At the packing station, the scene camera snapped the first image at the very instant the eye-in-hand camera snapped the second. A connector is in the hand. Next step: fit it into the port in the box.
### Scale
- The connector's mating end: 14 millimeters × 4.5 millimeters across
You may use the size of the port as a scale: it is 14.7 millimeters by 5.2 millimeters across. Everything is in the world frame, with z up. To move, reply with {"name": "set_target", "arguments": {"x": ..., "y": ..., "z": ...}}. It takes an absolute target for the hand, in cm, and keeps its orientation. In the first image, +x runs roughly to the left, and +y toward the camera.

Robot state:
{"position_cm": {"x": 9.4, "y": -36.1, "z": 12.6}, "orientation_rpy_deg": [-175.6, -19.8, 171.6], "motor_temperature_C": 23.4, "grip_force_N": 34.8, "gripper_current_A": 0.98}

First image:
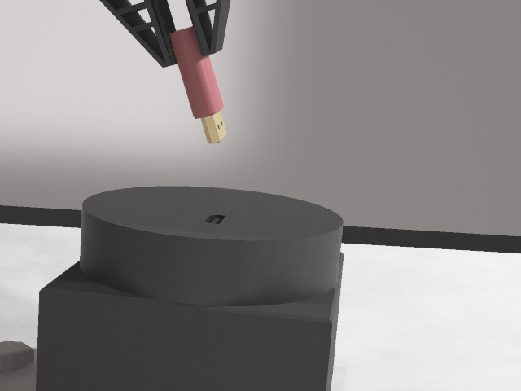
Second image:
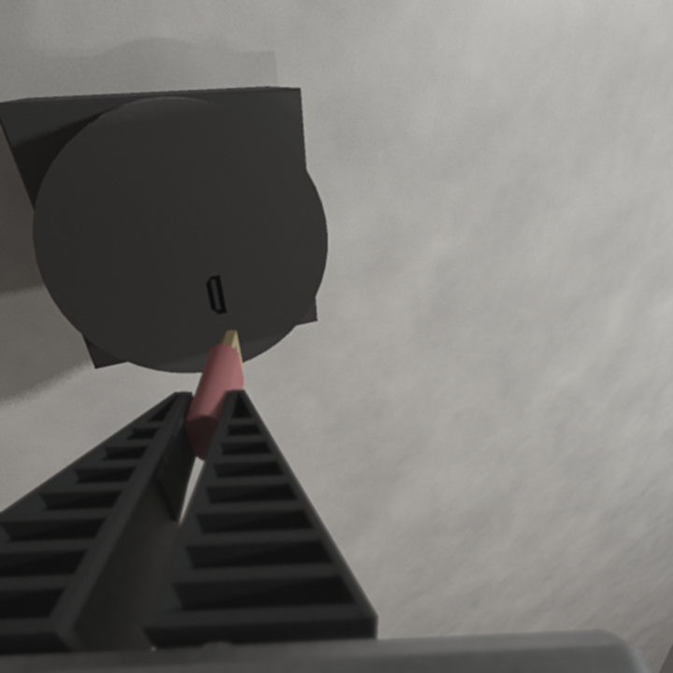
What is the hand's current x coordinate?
9.4
